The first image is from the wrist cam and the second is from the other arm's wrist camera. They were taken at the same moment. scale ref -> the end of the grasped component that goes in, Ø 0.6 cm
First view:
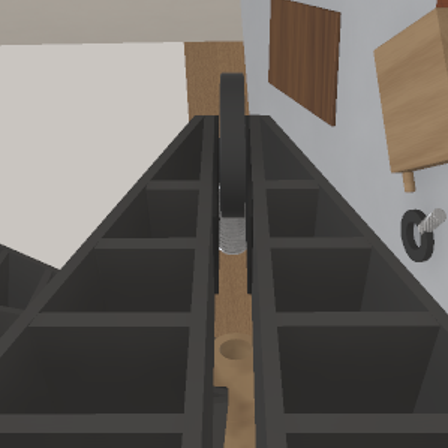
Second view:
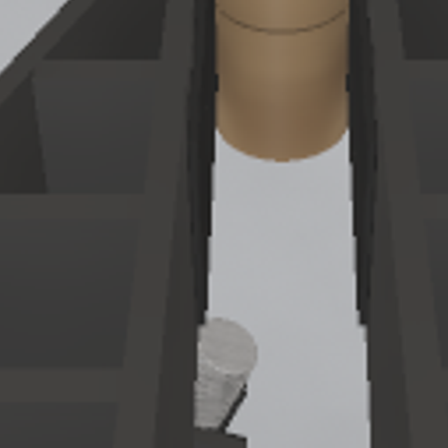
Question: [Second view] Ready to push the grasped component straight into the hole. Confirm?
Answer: Not yet. Swing the grasped component's rear end 22° right, pivoting on its tip. Shift the grasped component 4.7 mm right. Then push it straight in.
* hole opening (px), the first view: (235, 349)
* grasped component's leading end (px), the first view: (233, 242)
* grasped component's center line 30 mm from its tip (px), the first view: (232, 108)
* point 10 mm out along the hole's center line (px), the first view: (235, 303)
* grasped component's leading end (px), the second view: (227, 344)
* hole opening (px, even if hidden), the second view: (282, 115)
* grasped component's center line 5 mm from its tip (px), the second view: (206, 381)
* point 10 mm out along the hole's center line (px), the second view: (282, 211)
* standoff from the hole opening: 25.0 mm
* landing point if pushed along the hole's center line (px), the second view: (221, 118)
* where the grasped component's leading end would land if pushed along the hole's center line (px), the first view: (234, 365)
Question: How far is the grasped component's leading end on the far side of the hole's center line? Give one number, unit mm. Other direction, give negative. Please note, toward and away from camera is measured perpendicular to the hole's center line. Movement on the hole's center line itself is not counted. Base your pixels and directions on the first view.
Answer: -4.7
